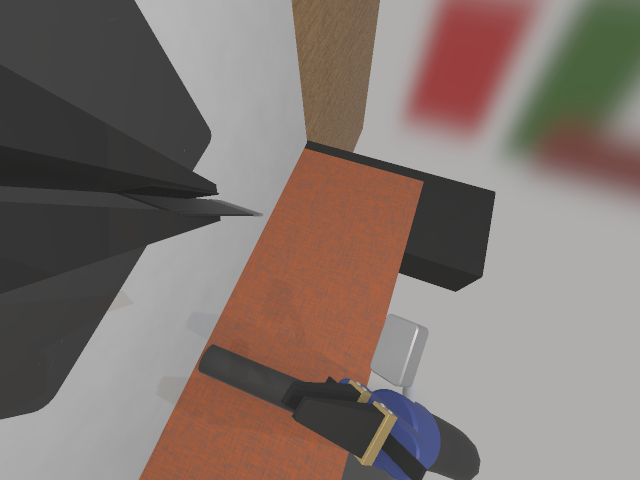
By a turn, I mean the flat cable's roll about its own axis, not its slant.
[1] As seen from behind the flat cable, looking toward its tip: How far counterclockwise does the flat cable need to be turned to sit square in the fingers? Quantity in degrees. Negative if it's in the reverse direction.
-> 23

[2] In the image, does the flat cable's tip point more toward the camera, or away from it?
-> Away
